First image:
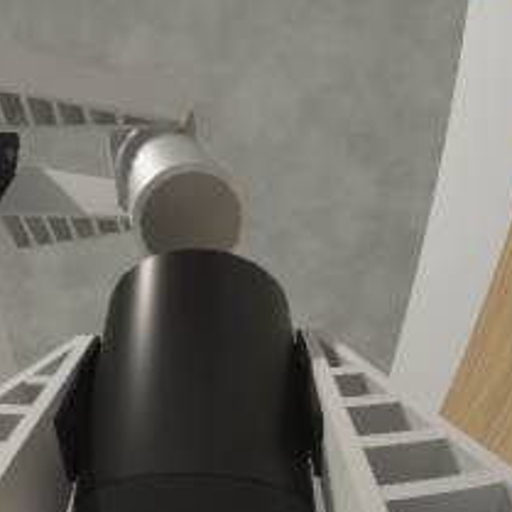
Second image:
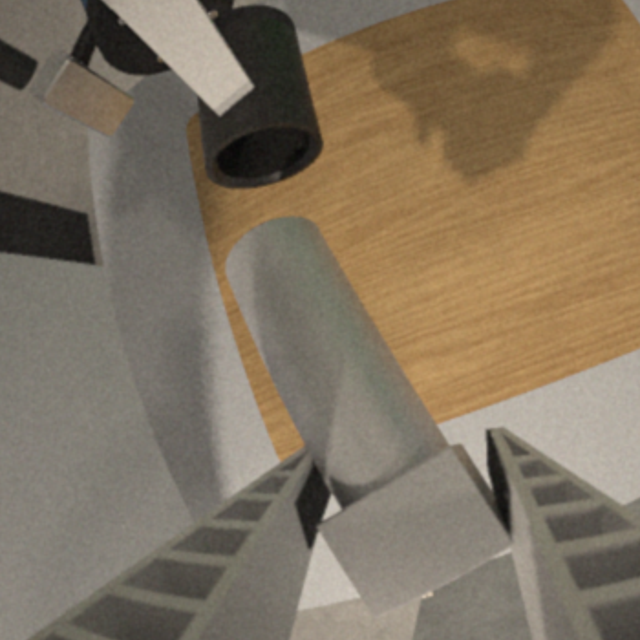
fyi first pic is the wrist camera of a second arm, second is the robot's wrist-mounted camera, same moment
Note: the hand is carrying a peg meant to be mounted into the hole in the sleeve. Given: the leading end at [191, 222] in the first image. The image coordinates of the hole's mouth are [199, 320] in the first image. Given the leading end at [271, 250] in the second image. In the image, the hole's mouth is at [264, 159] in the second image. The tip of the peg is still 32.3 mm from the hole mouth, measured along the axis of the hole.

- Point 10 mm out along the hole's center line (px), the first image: [200, 289]
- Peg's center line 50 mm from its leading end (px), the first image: [165, 176]
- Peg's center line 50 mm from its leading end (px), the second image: [346, 393]
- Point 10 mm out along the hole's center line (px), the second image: [270, 184]
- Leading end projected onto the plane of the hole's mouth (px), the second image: [252, 160]
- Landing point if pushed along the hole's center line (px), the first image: [185, 309]

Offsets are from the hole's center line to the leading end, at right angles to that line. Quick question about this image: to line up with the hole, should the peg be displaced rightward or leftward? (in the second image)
It should be displaced rightward.

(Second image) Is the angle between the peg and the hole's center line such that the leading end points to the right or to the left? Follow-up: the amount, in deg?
Left, 10 deg

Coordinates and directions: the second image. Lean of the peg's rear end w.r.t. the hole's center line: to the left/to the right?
Right

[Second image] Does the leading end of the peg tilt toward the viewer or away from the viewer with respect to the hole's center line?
Away

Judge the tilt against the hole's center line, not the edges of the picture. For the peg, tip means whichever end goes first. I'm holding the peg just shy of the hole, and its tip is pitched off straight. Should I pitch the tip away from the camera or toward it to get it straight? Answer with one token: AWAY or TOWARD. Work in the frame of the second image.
TOWARD

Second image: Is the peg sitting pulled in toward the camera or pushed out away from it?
Pulled in toward the camera, 1 mm.

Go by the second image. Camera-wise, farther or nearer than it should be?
Nearer

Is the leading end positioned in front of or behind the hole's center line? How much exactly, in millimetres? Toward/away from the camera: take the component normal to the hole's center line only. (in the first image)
In front, 3 mm

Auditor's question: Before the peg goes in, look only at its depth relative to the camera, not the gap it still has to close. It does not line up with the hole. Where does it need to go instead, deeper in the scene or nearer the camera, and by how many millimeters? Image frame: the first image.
Deeper in the scene, 3 mm
